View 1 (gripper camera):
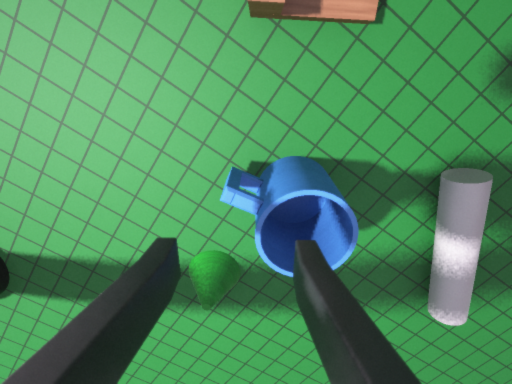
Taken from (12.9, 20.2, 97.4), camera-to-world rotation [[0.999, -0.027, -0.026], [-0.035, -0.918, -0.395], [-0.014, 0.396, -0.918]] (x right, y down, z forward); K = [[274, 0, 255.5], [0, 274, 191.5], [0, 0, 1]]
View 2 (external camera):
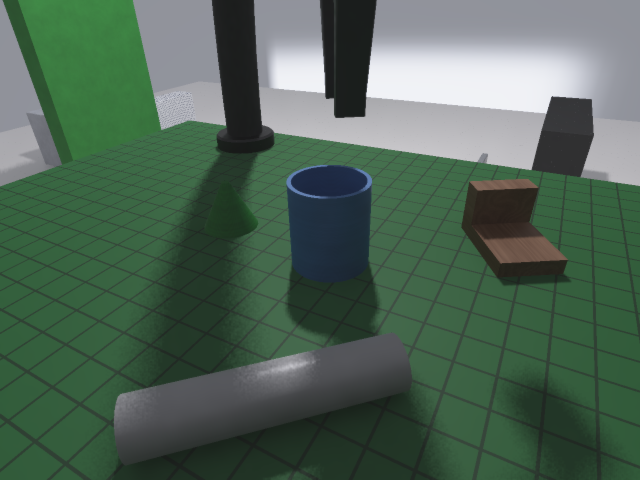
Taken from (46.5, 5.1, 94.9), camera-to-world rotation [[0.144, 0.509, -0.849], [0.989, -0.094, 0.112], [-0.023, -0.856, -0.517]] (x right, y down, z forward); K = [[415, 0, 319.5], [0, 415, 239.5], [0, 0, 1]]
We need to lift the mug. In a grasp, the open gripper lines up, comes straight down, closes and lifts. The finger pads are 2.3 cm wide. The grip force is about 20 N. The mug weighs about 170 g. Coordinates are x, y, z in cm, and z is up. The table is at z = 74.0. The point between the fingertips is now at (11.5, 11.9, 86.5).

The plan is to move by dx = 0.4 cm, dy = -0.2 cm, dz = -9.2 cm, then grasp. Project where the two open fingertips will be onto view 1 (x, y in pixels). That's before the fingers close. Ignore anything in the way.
(215, 188) and (285, 189)

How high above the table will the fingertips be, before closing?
3.3 cm

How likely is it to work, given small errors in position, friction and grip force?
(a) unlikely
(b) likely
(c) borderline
c

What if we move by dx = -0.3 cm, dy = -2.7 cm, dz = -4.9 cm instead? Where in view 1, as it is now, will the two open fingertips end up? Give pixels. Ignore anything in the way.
(199, 246) and (280, 247)
